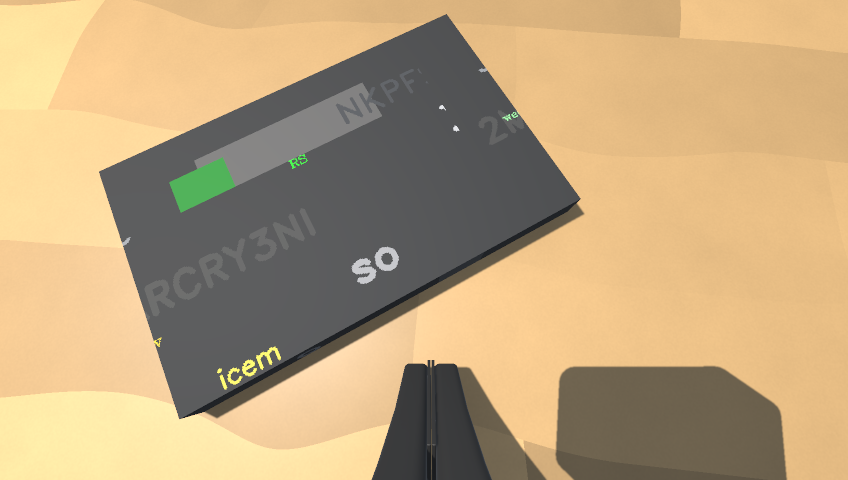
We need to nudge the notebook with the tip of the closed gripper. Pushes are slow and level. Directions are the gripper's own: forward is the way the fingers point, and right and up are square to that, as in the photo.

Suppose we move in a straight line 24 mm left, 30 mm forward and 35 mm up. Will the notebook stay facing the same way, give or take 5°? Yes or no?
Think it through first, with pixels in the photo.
The push goes from (431, 380) to (359, 233).
In the photo, it goes mostly up.
The center of mass is at (338, 191).
The push's line passes through the center of mass.
Pushing up, through the center of mass, slides it with almost no turn.
Answer: Yes

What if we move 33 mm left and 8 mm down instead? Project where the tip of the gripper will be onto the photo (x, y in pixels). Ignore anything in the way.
(324, 399)

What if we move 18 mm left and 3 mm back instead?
(371, 387)

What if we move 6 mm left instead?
(412, 380)

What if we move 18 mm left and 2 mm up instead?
(370, 375)
